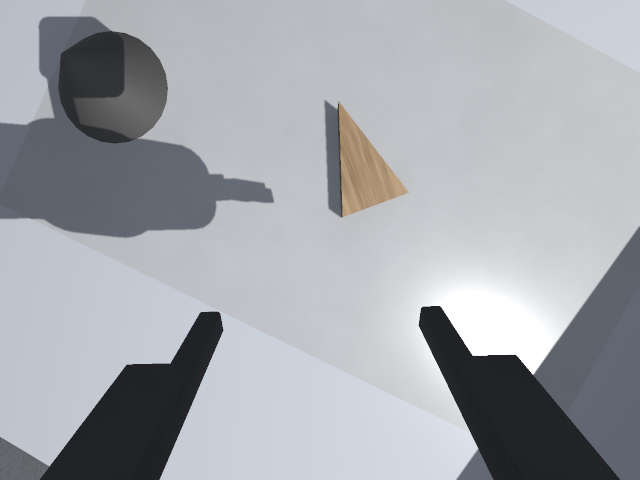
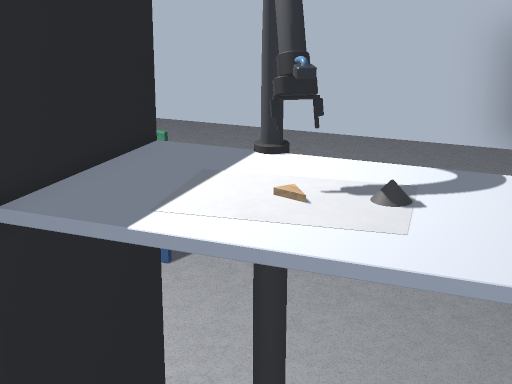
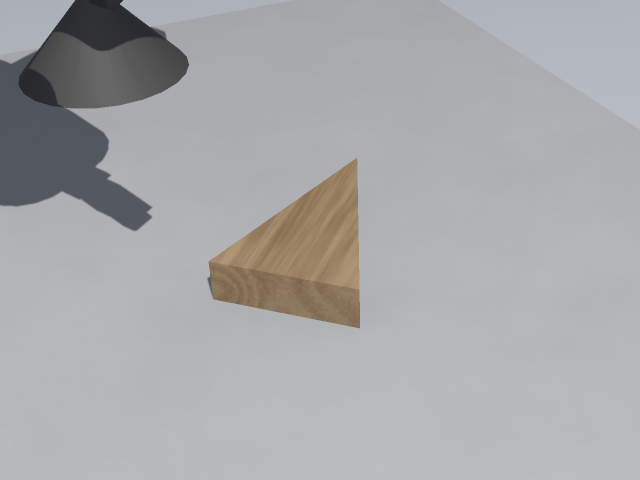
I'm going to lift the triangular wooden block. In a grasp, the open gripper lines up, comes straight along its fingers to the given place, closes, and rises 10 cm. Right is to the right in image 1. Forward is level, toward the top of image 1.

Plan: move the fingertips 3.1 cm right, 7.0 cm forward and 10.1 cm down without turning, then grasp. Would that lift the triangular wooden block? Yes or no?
No

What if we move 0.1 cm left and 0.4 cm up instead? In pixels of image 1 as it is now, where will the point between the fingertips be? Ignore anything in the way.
(318, 320)

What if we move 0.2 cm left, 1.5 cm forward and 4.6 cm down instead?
(316, 261)
